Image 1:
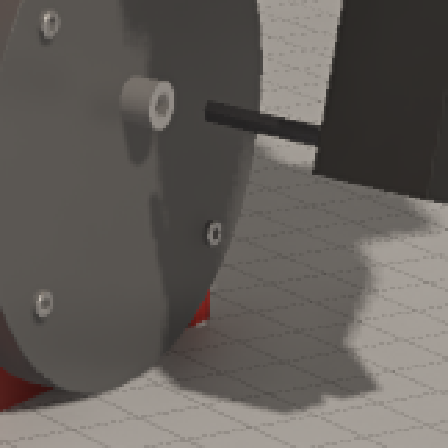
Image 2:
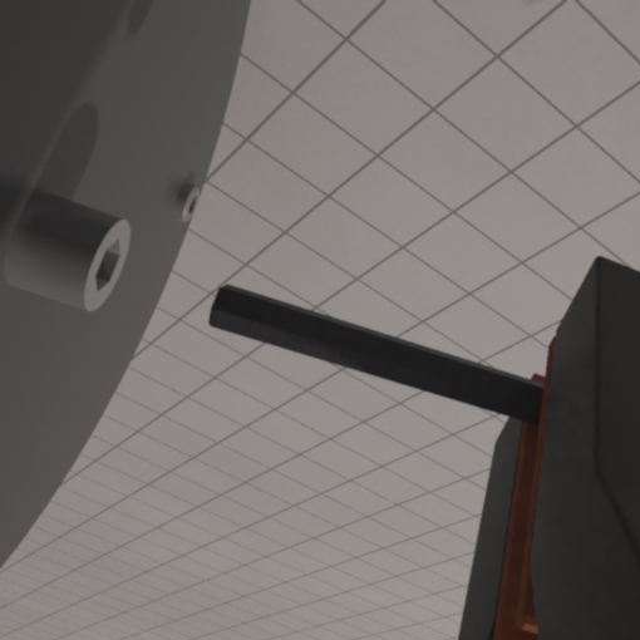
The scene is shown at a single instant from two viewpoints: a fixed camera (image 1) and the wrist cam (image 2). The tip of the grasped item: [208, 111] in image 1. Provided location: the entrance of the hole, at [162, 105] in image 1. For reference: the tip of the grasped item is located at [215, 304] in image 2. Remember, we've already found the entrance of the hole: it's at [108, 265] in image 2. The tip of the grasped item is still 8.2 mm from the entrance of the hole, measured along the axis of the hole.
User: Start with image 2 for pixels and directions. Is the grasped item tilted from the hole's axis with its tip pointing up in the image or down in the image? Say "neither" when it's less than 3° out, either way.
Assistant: neither
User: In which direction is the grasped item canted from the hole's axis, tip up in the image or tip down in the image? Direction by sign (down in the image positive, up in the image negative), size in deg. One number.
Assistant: +2
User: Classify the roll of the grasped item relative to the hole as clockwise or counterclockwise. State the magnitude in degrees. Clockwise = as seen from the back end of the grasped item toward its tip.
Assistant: Clockwise, 16°
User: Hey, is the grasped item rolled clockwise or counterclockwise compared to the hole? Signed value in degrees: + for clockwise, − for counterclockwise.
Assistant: +16
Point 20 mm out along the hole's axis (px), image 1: [273, 126]
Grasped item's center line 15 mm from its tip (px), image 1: [292, 130]
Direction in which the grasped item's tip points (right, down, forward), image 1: [-0.87, -0.27, 0.42]
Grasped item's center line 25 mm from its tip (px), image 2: [520, 398]
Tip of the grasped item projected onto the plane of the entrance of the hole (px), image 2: [105, 266]
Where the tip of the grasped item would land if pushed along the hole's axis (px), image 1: [163, 102]
